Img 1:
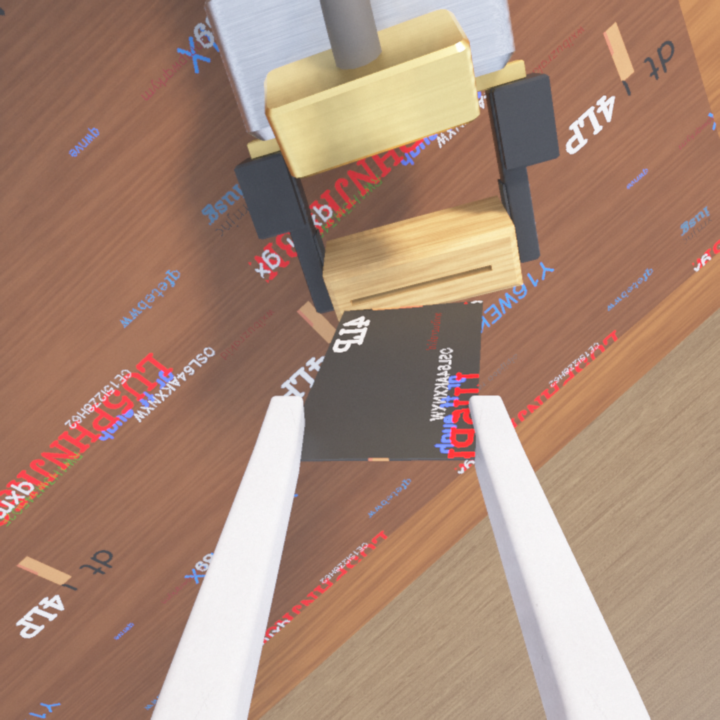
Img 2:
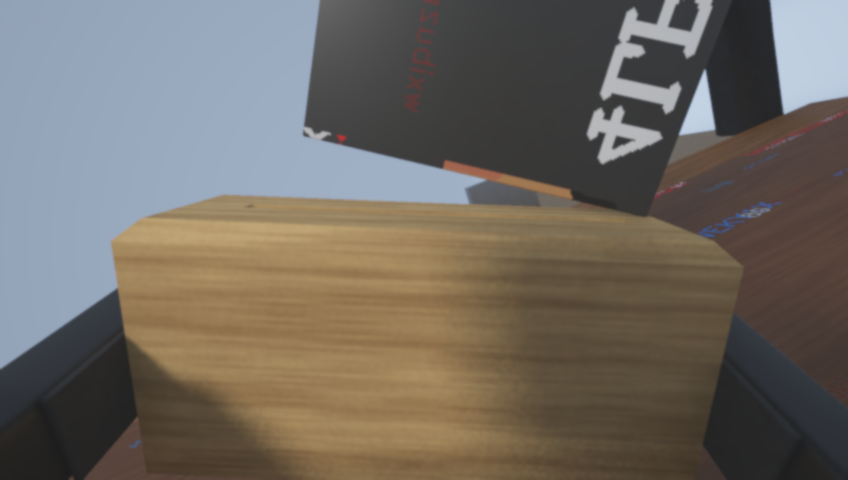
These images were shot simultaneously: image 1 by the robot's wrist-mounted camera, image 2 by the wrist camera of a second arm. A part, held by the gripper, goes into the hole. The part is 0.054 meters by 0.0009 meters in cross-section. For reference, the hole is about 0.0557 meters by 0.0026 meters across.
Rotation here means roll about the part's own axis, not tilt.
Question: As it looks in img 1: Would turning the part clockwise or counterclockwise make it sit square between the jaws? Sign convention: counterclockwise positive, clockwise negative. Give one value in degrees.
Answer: -10

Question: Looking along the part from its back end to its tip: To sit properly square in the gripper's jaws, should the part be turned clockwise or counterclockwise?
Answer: clockwise

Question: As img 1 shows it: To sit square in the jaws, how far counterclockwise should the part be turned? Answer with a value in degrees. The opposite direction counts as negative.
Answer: -10
